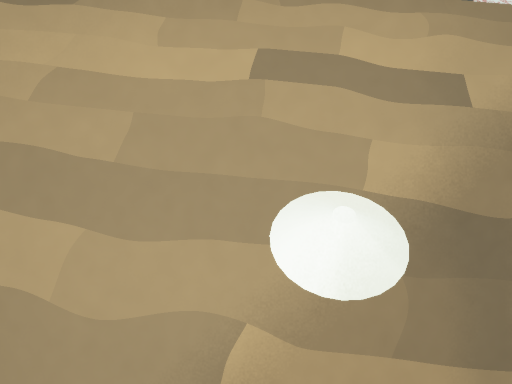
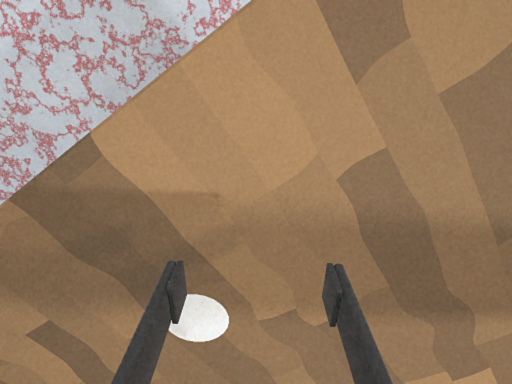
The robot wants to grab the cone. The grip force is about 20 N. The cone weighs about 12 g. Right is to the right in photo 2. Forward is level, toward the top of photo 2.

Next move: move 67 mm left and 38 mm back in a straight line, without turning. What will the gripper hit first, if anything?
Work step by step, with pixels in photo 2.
Path of the gripper's tip: [254, 278] to [119, 337]
Height above the table: 68 mm to 68 mm
Nothing is in the way.
Answer: Nothing
